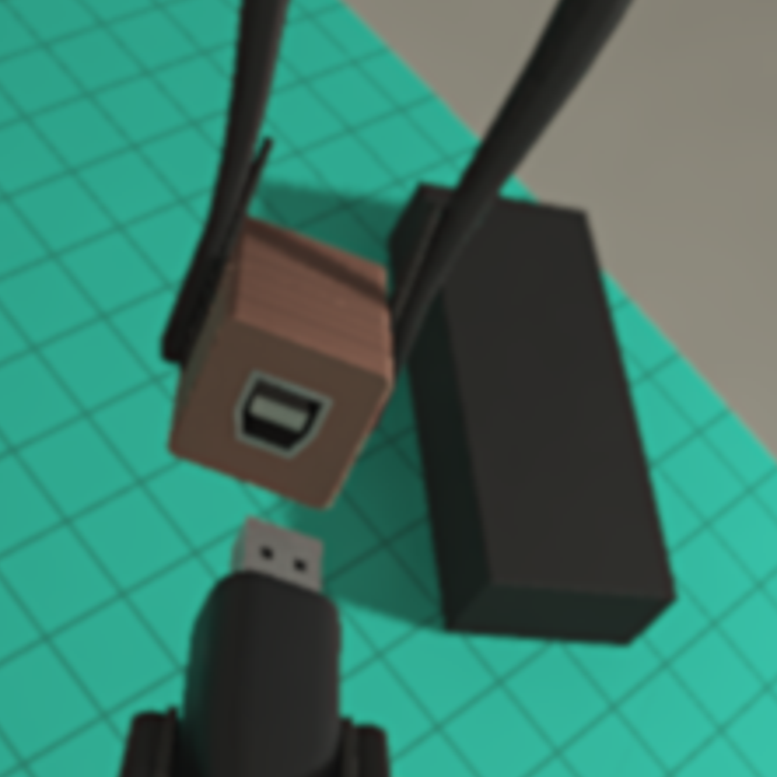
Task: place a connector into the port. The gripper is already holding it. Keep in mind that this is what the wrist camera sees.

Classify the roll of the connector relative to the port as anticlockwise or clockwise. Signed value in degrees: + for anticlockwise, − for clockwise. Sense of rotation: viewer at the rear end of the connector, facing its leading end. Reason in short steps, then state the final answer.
Across its leading end, its midline runs from (234, 541) to (306, 567)
Matched to the port, that would run from (234, 541) to (306, 567)
So it's rolled about 0°
So: 0
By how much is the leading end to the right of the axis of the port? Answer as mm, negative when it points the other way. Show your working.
Leading end at (270, 554), port at (278, 416)
Gap along the axis ≈ 28.1 mm
Pushed straight in, it lands at (278, 415)
Its miss has a component of 0.2 px to the right
Scale that way ≈ 8.65 px/mm
Offset = 0.2 / 8.65 = 0.0 mm
So: 0.0
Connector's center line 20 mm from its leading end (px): (262, 678)
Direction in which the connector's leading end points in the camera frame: [0.12, -0.49, 0.86]
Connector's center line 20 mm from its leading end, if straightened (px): (263, 678)
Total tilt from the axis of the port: 0°
